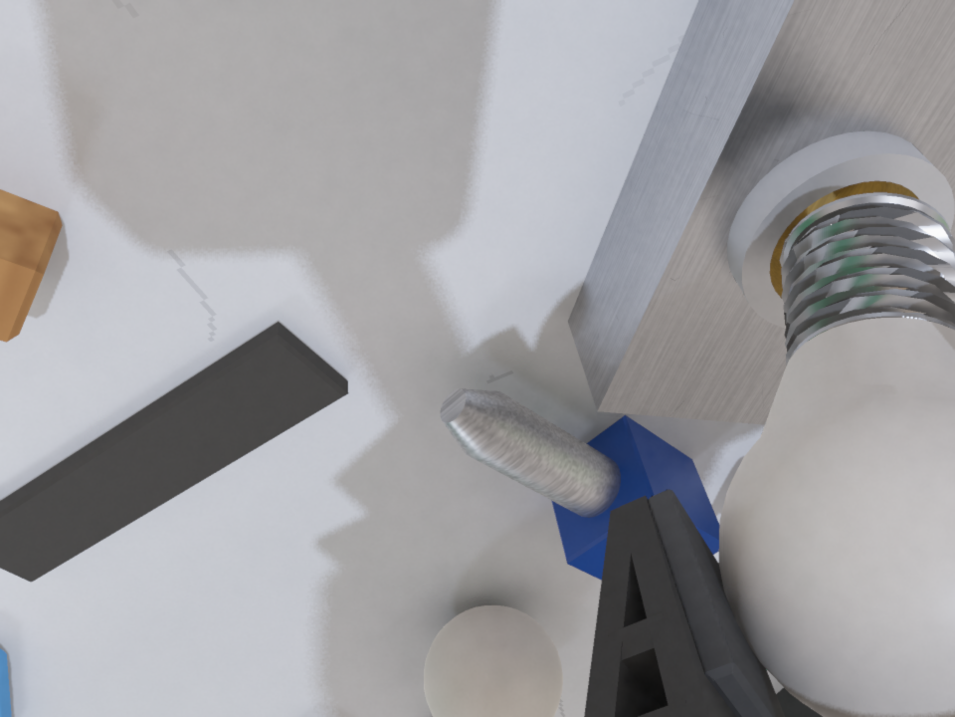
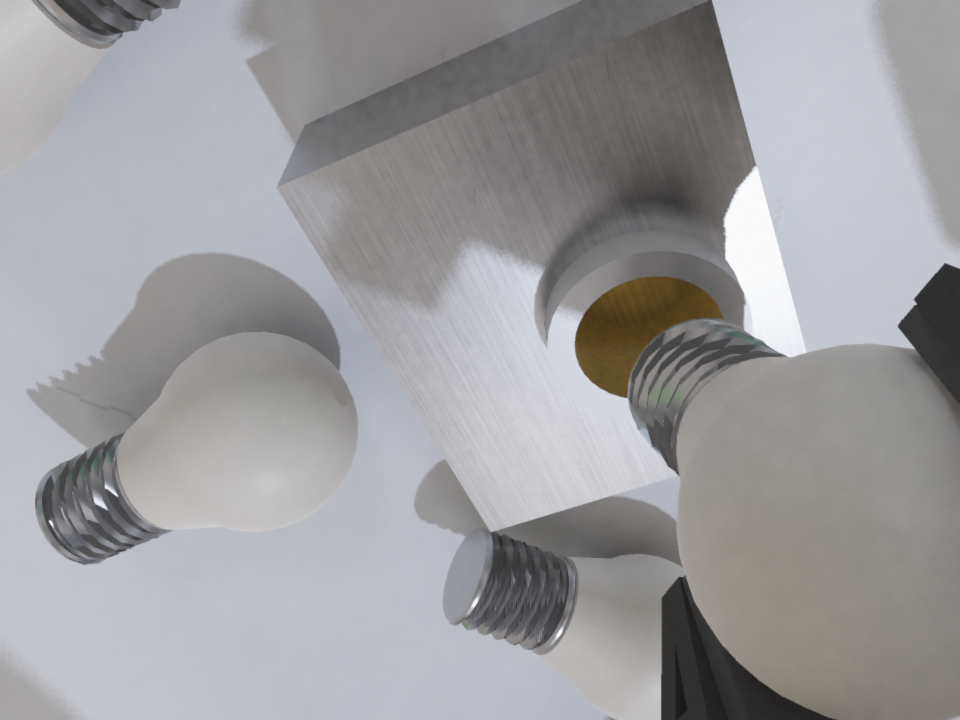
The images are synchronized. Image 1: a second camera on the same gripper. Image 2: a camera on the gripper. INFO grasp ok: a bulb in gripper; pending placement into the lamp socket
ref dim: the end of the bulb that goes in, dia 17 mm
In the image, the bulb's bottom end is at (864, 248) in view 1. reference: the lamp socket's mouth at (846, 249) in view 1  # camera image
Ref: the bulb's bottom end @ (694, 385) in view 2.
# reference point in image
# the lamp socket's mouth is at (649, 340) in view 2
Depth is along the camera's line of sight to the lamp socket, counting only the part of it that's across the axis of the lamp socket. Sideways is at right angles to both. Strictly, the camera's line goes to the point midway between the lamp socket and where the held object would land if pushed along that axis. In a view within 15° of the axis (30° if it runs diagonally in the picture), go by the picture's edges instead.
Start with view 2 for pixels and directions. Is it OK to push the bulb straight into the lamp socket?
Not yet. Tilt the bulb's rear end 14° left and 15° to the far side, pivoting on its leading end. Shift the bulb 0.35 cm left and 0.36 cm to the near side. Then guide it straight in.
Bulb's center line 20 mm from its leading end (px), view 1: (882, 402)
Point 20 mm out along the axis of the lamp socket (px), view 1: (938, 369)
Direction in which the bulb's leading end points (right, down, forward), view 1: [0.18, -0.78, 0.60]
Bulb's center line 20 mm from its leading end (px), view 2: (773, 452)
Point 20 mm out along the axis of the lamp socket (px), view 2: (680, 452)
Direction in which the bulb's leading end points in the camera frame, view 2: [-0.14, -0.29, 0.95]
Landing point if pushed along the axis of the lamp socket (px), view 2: (684, 355)
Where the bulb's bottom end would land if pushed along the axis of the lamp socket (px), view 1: (839, 217)

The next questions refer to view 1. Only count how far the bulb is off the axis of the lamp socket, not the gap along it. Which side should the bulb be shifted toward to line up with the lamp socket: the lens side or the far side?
the far side

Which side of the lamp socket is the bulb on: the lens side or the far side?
the lens side
